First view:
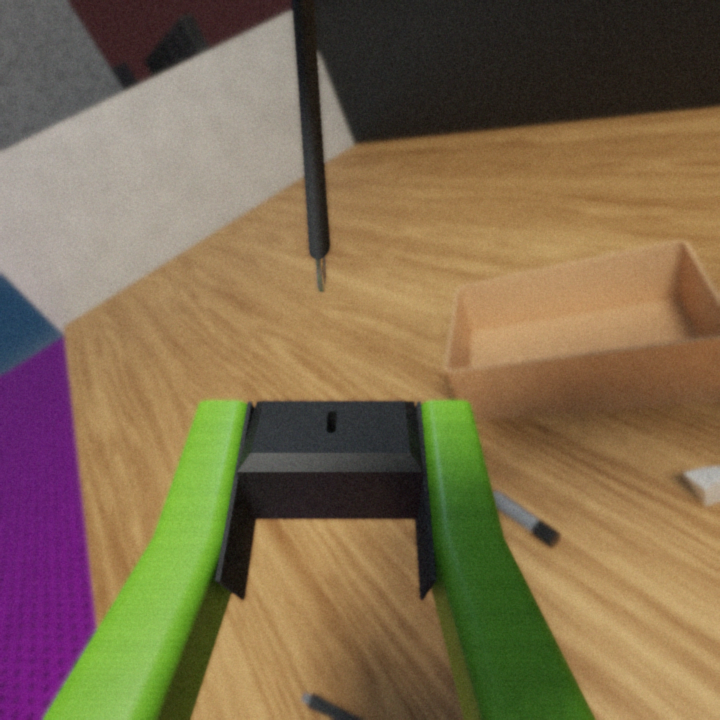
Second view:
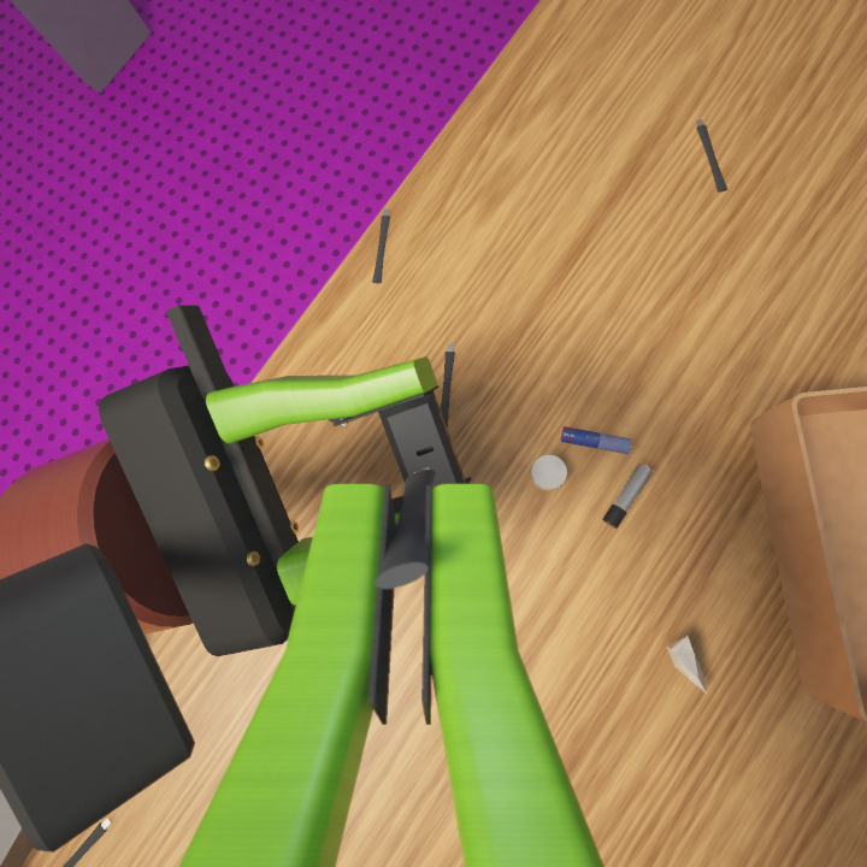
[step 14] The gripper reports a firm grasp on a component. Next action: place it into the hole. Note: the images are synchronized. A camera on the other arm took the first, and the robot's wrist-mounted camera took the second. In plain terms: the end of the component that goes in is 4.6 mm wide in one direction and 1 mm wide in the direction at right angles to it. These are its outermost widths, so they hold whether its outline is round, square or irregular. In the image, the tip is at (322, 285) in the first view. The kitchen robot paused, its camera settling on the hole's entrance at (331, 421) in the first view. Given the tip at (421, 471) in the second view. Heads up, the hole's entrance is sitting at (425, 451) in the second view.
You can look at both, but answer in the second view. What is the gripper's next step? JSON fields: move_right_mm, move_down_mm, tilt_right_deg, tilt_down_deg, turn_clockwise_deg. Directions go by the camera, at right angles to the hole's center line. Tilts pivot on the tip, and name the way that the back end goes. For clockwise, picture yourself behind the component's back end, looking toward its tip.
{"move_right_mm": -0.1, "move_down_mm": 0.0, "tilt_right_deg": 0, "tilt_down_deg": 0, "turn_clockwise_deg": 0}
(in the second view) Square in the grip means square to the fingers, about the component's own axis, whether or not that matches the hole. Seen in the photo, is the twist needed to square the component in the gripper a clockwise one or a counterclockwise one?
It's a clockwise twist.
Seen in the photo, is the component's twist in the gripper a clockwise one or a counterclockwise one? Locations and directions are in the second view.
It's a counterclockwise twist.
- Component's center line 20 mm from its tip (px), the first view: (311, 124)
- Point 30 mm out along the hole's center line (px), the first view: (321, 266)
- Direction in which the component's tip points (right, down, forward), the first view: [0.00, 0.78, 0.63]
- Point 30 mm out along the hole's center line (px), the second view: (420, 474)
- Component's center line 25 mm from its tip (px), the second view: (415, 499)
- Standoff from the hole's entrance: 27.0 mm
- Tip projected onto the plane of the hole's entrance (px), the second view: (425, 451)
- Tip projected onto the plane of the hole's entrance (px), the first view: (331, 421)
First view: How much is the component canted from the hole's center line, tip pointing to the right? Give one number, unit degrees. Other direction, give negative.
0
